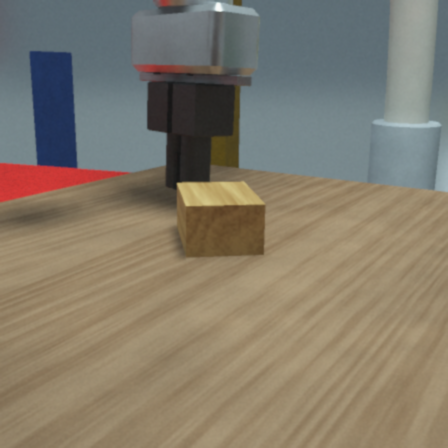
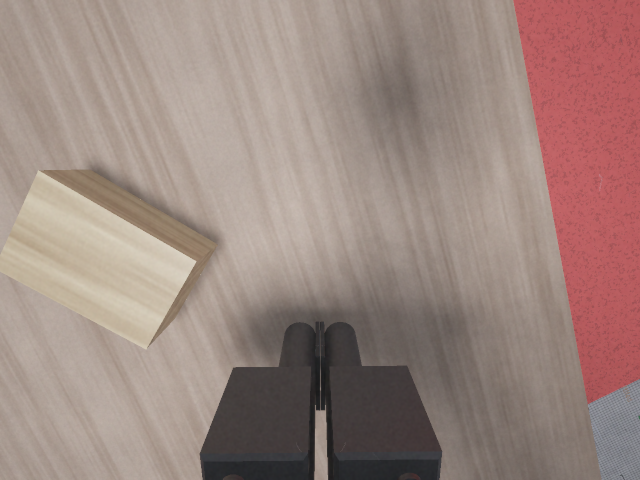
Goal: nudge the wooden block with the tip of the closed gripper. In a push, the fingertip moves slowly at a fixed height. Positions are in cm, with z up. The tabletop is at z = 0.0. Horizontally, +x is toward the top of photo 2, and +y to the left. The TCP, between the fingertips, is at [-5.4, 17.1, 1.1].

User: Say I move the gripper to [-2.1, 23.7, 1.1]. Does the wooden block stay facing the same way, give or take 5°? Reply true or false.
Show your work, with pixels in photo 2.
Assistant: The push goes from [320, 345] to [149, 267].
In photo 2, it goes mostly left.
The center of mass is at [116, 255].
The push's line passes through the center of mass.
Pushing left, through the center of mass, slides it with almost no turn.
Answer: true
